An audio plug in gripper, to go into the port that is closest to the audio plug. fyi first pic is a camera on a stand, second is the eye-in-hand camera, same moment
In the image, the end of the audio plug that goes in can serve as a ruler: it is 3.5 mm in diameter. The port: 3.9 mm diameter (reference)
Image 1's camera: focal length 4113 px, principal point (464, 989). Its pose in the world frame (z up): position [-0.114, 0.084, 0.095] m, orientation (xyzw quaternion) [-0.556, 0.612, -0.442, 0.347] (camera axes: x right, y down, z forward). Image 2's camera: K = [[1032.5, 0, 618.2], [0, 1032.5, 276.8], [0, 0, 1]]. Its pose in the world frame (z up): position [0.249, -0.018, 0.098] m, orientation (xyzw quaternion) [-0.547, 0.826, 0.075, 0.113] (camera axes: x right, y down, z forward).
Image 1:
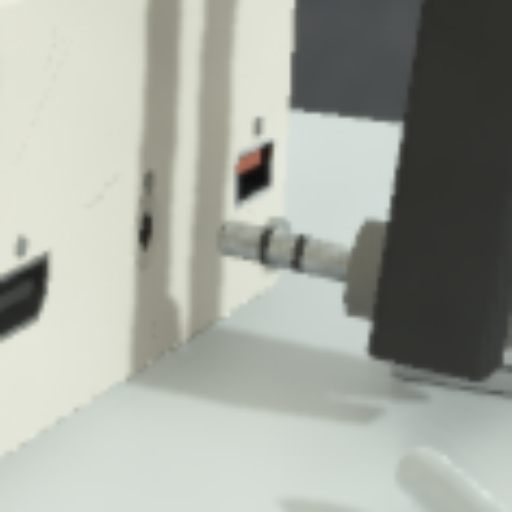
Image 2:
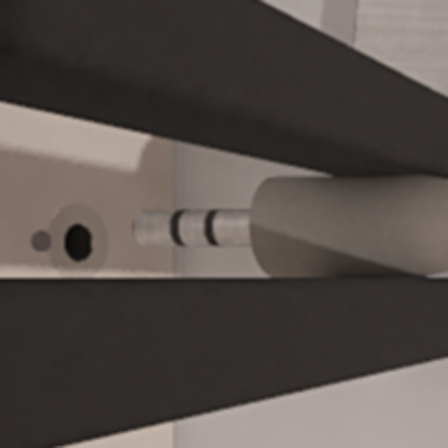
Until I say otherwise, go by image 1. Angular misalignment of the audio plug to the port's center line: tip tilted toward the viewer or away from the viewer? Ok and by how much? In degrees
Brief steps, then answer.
If it were straight, the audio plug would be seen about 73° from end-on
It's seen about 74° from end-on
Its back end leans 74 - 73 = 1° away from the viewer, so its tip points toward the viewer
So: toward, 1°

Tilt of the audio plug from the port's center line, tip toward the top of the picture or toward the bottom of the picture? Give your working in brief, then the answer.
Tip at (222, 235)
10 mm back along its center line: (320, 258)
If it were straight, that would be at (321, 247)
The difference has a component of 10.4 px toward the bottom of the picture
At about 10.54 px/mm, that's 10.4 / 10.54 = 1.0 mm
Its back end leans asin(1.0 / 10) = 6° that way, so its tip points toward the top of the picture
So: up

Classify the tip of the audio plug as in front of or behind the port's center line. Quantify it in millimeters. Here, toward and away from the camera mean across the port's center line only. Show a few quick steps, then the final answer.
Image 1: tip at (222, 235), port at (145, 230)
Image 2: tip at (140, 228), port at (78, 242)
Let g be the gap along the axis, d the offset away from image 1's camera, and s the offset downward in image 1
s ≈ -0.4 mm
In image 1 it looks 7.4 mm out along the axis: 0.95 g + 0.31 d = 7.4
In image 2 it looks -1.3 mm across the axis (down is positive): -0.97 d + 0.25 s = -1.3
Solving: g = 7.4 mm, d = 1.2 mm
So: behind, 1.2 mm

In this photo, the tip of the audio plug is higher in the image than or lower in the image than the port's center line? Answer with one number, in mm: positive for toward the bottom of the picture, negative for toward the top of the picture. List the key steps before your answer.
Tip at (222, 235), port at (145, 230)
Gap along the axis ≈ 7.4 mm
Pushed straight in, it lands at (149, 227)
Its miss has a component of 4.0 px toward the top of the picture
Scale that way ≈ 10.46 px/mm
Offset = 4.0 / 10.46 = 0.4 mm
So: -0.4
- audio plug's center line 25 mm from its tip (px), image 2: (385, 226)
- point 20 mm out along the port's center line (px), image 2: (254, 240)
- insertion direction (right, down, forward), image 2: [-0.96, 0.00, 0.27]
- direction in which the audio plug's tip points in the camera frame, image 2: [-0.99, 0.00, 0.17]
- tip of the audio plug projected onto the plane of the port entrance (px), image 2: (77, 229)
